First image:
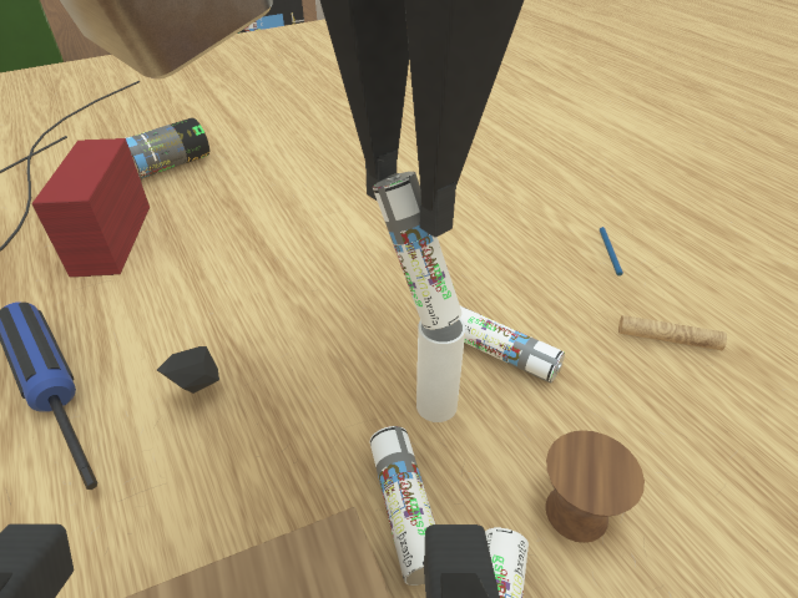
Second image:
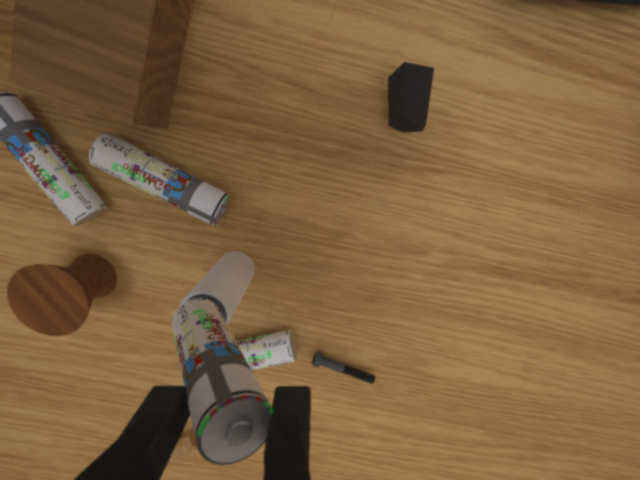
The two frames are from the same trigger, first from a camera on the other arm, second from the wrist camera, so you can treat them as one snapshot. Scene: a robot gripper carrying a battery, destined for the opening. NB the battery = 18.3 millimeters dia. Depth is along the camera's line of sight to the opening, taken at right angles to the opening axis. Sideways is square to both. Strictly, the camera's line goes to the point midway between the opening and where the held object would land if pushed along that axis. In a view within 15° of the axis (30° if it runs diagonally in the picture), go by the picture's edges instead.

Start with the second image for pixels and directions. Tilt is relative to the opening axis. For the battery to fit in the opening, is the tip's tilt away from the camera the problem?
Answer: Yes
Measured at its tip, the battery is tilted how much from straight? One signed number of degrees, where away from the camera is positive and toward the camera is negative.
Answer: +18°
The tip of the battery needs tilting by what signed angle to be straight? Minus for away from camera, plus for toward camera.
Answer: +18°
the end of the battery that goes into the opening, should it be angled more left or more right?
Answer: right
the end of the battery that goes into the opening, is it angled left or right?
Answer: left
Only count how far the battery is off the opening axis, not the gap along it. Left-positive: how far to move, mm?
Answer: -1.4 mm
